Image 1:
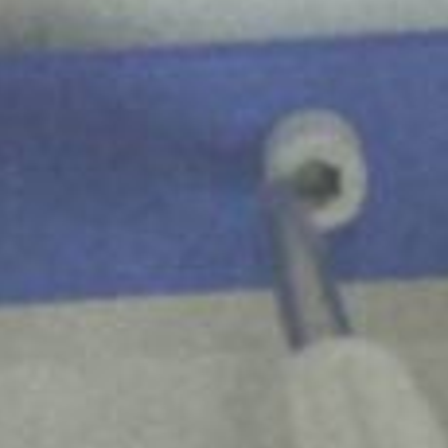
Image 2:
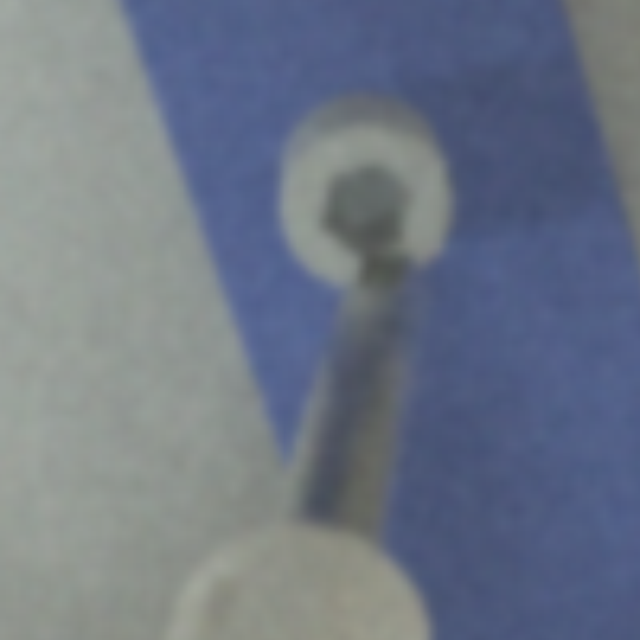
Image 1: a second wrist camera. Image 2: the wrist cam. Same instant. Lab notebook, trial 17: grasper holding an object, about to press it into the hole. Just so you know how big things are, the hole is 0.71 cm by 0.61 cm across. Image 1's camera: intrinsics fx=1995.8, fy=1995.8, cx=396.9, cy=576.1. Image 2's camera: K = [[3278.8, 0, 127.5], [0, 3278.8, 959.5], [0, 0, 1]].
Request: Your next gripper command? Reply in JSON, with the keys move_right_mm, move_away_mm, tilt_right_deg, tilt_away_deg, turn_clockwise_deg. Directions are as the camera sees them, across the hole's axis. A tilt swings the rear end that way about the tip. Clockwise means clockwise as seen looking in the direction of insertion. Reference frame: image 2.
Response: {"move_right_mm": -0.6, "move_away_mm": -4.4, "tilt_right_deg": 7, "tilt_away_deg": 2, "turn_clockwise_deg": -18}
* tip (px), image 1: x=279, y=201
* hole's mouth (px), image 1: x=315, y=184
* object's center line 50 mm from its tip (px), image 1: x=322, y=350
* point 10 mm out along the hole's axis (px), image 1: x=319, y=217
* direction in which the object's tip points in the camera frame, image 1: [-0.13, -0.45, 0.88]
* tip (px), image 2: x=387, y=289
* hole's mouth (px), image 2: x=367, y=209
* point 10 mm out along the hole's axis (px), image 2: x=373, y=252
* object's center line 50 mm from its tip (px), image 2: x=326, y=543
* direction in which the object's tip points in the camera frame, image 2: [0.14, -0.47, 0.87]
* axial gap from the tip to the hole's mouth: 5.0 mm
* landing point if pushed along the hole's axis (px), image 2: x=384, y=267
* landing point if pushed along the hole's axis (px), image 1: x=278, y=185
